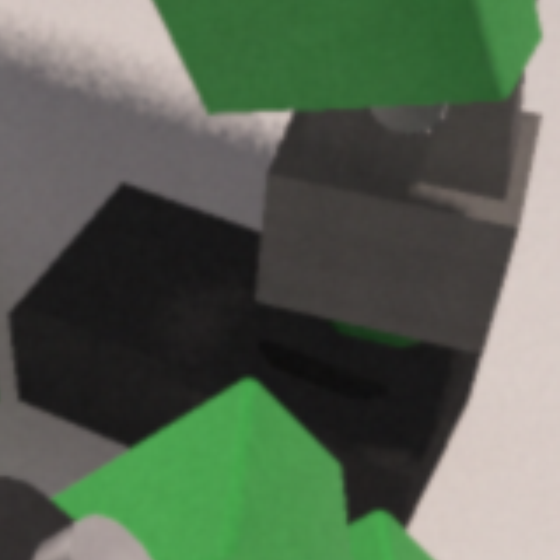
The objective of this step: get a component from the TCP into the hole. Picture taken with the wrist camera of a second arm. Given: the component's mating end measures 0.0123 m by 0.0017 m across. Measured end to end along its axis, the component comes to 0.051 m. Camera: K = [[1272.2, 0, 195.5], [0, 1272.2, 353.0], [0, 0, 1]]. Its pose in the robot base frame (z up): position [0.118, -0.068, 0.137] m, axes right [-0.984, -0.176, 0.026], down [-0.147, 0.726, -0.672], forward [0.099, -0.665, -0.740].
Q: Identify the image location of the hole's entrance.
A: [319, 373]
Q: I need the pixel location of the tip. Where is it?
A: [372, 335]
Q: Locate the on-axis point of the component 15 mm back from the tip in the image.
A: [395, 212]
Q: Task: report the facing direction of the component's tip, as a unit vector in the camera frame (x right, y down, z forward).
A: [-0.03, 0.67, 0.74]
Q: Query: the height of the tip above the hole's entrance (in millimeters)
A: 7.3 mm
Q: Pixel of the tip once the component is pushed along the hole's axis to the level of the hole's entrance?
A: [362, 387]
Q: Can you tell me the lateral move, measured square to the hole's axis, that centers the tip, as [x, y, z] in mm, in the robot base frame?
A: [4.3, -1.0, 0.0]
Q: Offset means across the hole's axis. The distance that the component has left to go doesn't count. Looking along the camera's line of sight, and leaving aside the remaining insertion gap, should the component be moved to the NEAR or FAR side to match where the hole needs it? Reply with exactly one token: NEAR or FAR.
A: FAR
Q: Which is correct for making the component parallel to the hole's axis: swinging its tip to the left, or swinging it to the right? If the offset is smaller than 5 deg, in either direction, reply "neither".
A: neither
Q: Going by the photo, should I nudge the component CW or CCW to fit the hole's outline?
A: Nudge it 10° CW.
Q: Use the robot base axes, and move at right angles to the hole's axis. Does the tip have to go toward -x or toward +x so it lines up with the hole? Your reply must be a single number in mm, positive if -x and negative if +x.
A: -4.3
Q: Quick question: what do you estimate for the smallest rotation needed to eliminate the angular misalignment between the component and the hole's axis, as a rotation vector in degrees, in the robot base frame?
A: [0, 0, 0]
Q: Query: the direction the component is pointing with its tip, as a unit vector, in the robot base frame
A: [0.00, 0.00, -1.00]
